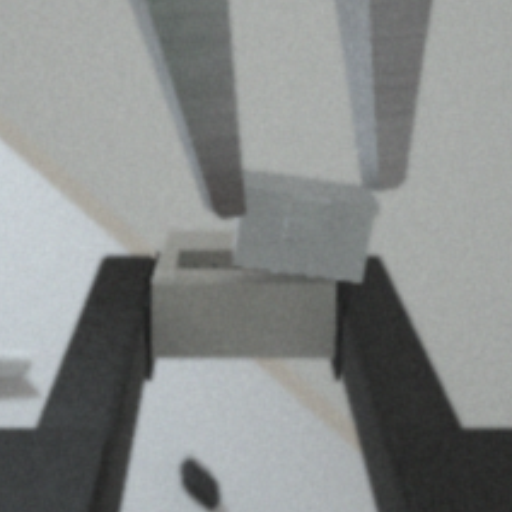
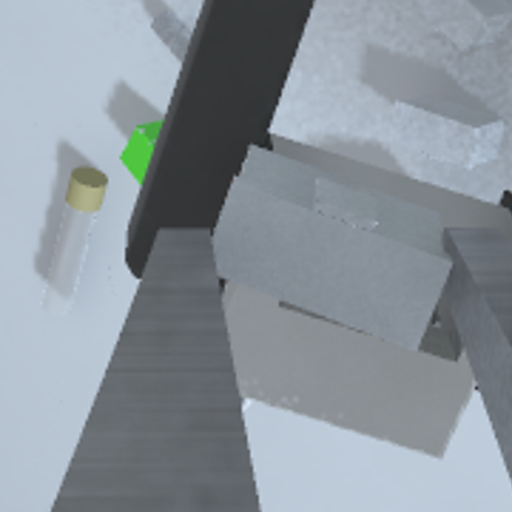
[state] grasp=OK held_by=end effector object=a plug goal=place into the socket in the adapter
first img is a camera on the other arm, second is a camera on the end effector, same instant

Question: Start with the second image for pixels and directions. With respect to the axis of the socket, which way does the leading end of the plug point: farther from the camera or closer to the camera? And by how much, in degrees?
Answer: Farther, 8°
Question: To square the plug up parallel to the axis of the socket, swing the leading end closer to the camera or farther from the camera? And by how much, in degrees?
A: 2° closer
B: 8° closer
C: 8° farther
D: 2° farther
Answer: B
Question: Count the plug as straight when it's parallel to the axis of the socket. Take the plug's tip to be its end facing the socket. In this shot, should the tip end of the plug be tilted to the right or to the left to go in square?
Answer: It should be tilted to the left.
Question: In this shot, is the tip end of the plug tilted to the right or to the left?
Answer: It's tilted to the right.
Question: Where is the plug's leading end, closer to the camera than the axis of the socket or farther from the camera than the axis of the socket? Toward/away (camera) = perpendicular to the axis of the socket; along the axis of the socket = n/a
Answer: Closer
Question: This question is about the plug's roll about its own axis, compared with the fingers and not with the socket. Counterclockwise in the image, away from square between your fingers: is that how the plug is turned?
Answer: No
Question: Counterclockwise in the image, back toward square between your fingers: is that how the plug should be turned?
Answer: Yes
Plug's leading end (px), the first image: (294, 262)
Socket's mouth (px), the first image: (235, 259)
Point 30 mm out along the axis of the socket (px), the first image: (235, 115)
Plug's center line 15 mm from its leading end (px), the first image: (306, 188)
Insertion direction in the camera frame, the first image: [0.00, 0.99, 0.11]
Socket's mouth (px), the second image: (383, 298)
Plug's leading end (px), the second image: (328, 216)
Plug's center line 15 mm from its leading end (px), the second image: (324, 264)
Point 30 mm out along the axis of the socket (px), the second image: (416, 446)
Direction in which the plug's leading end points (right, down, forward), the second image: [0.19, -0.20, 0.96]
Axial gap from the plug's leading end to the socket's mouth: 2.9 mm
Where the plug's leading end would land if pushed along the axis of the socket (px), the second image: (327, 206)
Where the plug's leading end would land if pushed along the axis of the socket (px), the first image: (294, 277)
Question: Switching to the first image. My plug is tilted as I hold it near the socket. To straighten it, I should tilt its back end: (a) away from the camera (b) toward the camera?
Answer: a
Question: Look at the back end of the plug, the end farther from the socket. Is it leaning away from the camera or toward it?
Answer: Toward it
